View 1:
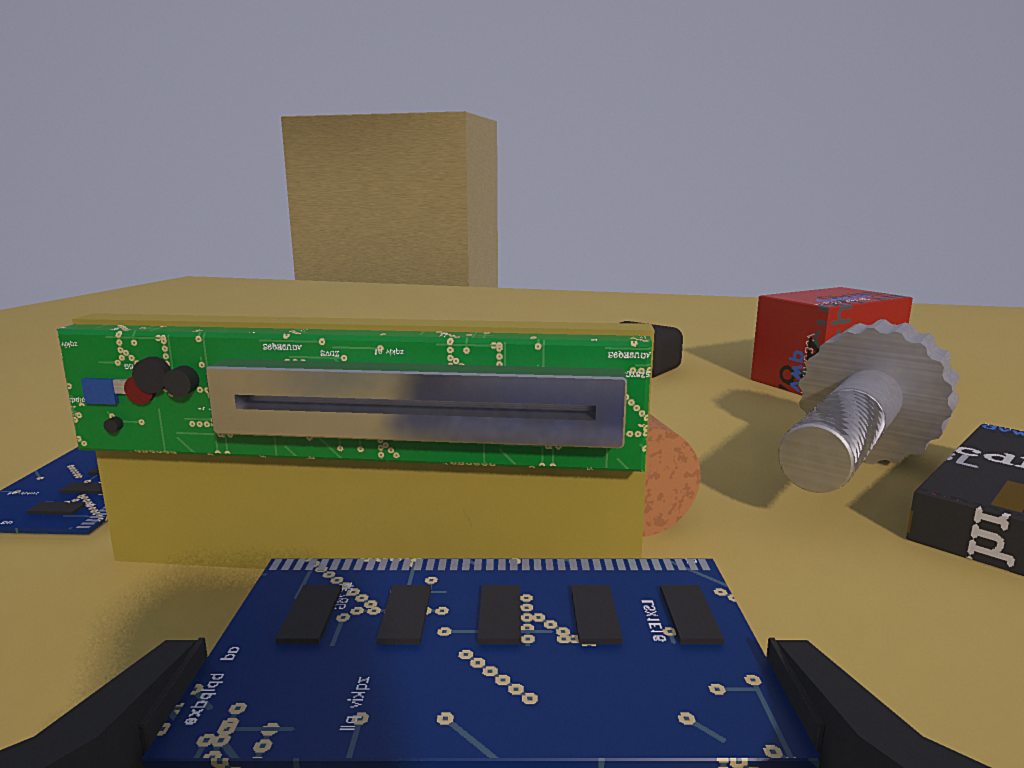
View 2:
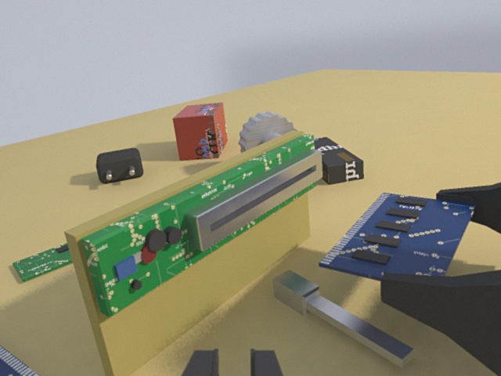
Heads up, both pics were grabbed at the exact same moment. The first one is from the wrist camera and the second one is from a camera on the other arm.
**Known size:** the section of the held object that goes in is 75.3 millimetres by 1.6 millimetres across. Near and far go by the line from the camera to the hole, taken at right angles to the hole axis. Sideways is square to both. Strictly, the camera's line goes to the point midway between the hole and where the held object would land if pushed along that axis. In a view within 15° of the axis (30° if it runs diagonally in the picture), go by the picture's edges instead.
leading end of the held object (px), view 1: x=492, y=562
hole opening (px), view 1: x=410, y=407
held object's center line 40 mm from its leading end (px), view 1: x=482, y=740
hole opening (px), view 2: x=270, y=194
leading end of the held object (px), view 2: x=355, y=224
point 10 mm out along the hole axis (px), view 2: x=288, y=197
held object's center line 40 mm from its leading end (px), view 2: x=449, y=240
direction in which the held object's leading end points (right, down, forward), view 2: [-0.82, -0.12, 0.56]
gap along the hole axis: 30.6 mm
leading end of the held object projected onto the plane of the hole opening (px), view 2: x=299, y=211
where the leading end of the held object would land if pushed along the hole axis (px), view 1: x=510, y=487
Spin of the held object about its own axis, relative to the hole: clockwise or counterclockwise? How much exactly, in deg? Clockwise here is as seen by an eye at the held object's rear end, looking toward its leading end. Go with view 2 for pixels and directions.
0°
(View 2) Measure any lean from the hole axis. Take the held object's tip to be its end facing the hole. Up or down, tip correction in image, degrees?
Up 3°
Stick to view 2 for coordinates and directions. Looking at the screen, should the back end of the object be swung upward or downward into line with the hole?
downward
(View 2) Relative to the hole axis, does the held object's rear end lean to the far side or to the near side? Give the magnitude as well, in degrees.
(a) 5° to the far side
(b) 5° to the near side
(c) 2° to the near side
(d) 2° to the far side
a
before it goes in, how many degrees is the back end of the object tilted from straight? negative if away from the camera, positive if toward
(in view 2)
-5°
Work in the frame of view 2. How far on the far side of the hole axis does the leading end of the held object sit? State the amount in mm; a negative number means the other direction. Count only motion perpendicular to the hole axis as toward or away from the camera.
26.7
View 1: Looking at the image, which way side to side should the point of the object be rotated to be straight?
Right
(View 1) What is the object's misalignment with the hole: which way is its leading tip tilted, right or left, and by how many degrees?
Left, 5 degrees
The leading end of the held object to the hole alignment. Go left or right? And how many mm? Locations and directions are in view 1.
left, 26.2 mm
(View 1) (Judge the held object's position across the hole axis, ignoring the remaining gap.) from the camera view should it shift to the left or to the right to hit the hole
to the left
